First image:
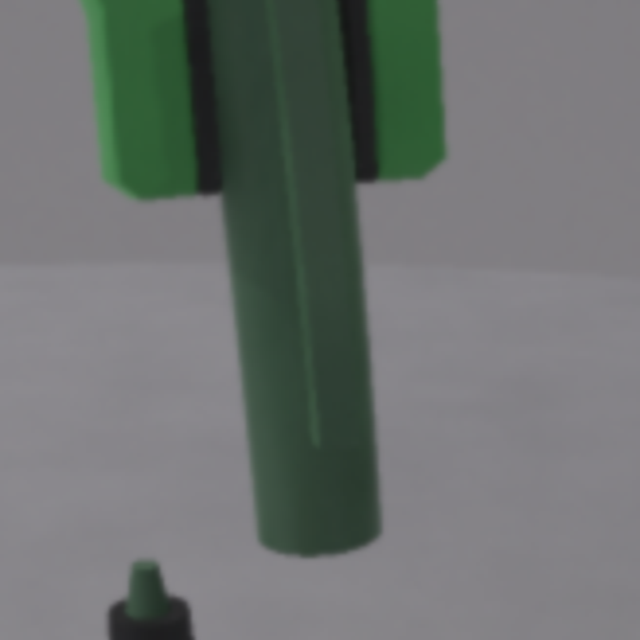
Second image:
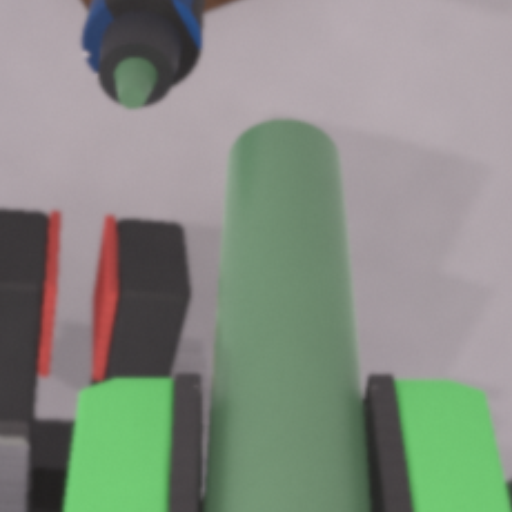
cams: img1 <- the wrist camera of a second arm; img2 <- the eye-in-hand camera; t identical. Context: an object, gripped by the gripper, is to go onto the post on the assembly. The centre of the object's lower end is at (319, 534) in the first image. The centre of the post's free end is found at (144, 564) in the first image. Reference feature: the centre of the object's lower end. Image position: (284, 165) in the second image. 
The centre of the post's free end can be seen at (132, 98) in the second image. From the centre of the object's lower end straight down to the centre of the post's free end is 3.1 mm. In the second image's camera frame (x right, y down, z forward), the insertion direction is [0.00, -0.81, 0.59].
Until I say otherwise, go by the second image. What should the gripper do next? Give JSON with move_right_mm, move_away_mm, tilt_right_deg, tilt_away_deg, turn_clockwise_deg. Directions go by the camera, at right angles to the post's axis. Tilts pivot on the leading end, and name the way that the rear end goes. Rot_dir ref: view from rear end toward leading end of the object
{"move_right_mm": -17.6, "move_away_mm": -6.8, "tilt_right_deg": 2, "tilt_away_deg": 0, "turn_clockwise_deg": 0}
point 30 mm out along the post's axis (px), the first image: (119, 287)
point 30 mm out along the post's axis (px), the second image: (104, 275)
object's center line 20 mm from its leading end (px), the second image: (285, 280)
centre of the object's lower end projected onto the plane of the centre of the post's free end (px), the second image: (282, 150)
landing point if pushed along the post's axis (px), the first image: (320, 561)
